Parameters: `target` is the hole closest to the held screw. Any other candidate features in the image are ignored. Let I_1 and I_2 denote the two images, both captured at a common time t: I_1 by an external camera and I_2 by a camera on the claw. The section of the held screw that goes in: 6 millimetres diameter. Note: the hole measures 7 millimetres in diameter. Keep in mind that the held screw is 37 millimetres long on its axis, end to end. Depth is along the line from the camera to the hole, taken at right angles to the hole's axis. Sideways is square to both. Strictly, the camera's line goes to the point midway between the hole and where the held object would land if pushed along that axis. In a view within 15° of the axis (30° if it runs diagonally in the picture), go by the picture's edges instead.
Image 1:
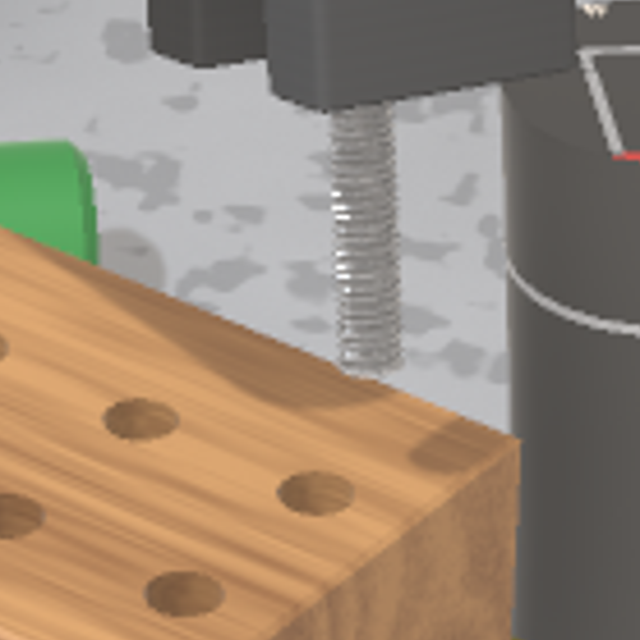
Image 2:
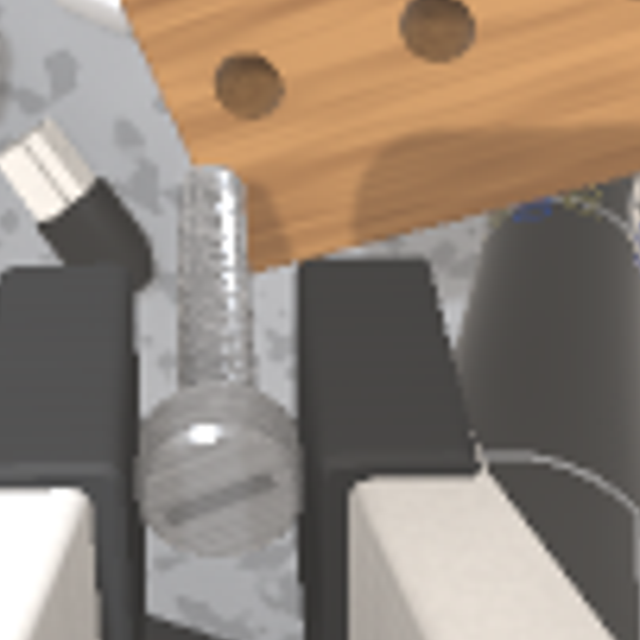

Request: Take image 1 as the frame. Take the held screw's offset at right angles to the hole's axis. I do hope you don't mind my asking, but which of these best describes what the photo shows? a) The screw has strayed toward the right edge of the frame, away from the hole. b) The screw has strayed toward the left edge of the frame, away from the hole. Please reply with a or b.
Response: a
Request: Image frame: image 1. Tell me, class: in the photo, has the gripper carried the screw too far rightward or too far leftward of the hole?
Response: It has carried it too far rightward.
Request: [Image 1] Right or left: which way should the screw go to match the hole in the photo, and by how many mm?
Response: Left, 4 mm
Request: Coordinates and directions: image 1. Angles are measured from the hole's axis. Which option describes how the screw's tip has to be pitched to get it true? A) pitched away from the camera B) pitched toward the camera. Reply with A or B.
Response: A
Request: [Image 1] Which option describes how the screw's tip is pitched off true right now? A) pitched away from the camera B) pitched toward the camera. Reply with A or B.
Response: B
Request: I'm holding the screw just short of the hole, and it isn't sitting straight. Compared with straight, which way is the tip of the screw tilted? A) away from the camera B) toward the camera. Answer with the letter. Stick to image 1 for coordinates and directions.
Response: B
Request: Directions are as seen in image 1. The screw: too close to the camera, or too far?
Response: Too far
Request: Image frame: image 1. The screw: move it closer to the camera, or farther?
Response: Closer
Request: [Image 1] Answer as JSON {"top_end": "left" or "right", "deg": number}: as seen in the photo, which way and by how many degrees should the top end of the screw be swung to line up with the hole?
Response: {"top_end": "right", "deg": 4}
